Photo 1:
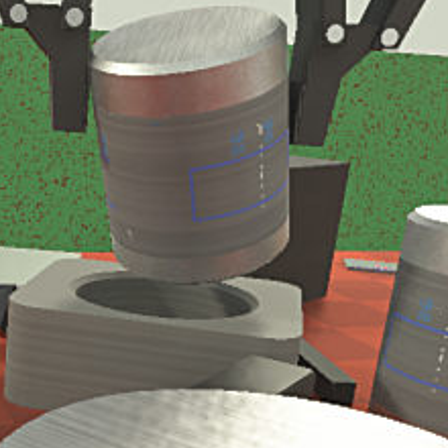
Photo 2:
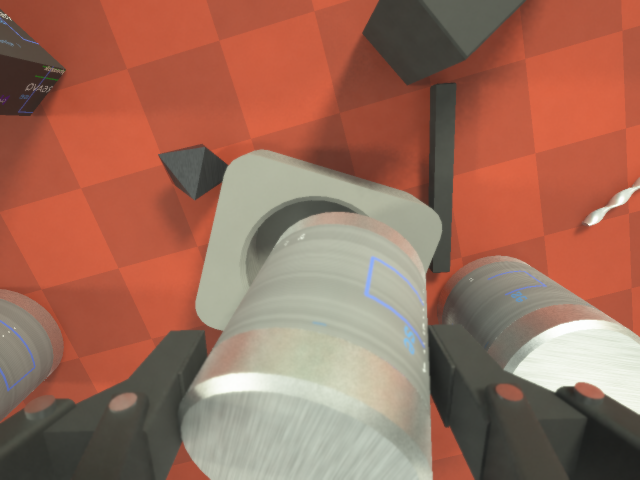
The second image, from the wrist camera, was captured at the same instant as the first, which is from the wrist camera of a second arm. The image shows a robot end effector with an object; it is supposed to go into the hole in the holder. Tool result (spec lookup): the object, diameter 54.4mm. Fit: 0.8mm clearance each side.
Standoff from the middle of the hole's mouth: 15.5 mm
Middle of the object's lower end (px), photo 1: (199, 244)
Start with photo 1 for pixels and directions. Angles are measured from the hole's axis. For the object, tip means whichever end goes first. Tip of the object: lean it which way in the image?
Left
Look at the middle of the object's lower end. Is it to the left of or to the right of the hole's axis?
Right
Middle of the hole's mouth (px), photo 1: (163, 292)
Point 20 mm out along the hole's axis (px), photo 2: (316, 292)
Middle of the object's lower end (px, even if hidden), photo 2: (345, 277)
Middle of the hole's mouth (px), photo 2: (315, 270)
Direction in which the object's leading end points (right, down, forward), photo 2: [0.22, -0.51, 0.83]
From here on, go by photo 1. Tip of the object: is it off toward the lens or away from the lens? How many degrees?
Away from the lens, 18°
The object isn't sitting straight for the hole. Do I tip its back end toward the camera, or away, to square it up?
Away
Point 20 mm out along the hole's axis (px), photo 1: (170, 230)
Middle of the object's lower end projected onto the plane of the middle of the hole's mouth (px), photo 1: (193, 291)
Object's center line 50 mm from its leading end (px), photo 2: (311, 406)
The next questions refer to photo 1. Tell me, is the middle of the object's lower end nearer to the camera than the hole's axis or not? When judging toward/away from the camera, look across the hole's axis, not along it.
No
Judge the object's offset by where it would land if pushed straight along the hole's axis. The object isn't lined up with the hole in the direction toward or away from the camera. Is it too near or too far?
Too far
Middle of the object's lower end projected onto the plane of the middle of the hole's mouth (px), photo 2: (342, 261)
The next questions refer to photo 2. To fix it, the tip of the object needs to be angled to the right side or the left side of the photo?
It needs to be angled to the left side.
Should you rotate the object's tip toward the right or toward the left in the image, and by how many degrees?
Toward the left, 15°
